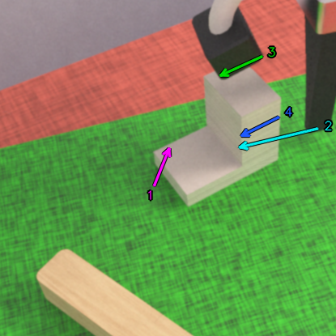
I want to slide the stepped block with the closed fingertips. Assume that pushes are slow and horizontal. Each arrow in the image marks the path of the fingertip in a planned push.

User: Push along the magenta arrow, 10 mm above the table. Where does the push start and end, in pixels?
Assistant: From [154, 185] to [169, 149]

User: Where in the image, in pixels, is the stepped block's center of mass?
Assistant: [231, 130]

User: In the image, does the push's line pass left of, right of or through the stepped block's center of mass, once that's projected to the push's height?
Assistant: Left of it

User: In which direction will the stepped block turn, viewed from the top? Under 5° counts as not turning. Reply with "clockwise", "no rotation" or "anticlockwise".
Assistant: clockwise
